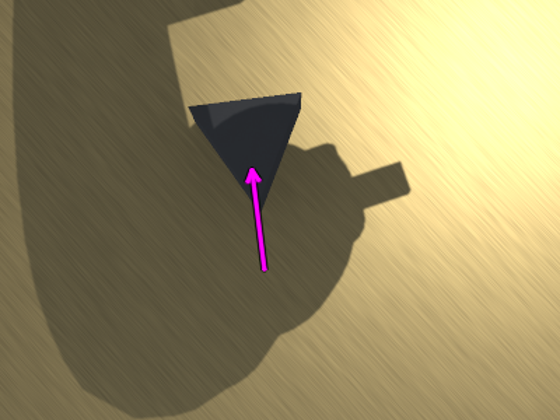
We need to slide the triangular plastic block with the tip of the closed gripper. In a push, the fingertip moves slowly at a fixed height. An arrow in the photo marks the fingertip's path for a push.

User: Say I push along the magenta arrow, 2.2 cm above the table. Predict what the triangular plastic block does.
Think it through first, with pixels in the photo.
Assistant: The push goes from (264, 269) to (251, 170).
In the photo, it goes mostly up.
The center of mass is at (250, 141).
The push's line passes through the center of mass.
Pushing up, through the center of mass, slides it with almost no turn.
Answer: It slides along with almost no turn.
